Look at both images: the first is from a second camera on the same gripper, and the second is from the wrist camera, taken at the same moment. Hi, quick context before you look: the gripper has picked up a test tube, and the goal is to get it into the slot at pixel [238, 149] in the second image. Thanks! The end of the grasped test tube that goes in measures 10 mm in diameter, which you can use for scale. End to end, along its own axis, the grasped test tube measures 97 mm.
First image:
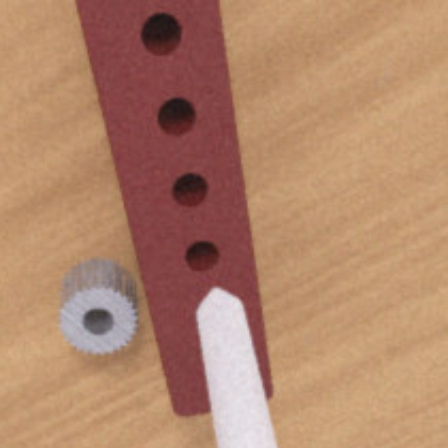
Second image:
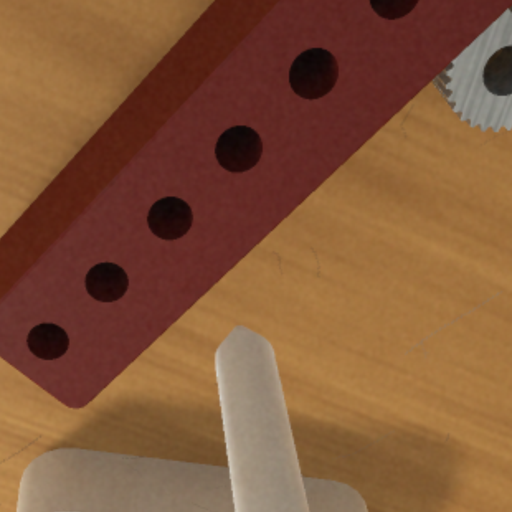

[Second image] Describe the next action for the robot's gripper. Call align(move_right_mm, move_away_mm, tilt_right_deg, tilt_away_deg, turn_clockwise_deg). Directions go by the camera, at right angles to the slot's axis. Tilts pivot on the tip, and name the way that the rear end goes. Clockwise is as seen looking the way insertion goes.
align(7.7, -2.9, 0, 0, 0)
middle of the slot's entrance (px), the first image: [190, 190]
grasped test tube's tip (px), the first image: [216, 293]
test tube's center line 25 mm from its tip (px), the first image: [228, 356]
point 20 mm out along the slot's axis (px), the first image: [195, 220]
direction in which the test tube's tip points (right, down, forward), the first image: [-0.02, -0.63, 0.78]
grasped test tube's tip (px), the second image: [239, 331]
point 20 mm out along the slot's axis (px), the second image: [247, 184]
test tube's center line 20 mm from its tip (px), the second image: [250, 394]
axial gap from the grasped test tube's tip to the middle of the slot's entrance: 73.8 mm
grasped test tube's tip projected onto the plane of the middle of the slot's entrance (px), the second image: [208, 170]
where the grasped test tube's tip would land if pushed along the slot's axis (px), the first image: [190, 163]
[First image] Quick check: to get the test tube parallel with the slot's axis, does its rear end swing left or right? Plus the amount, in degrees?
0.0°
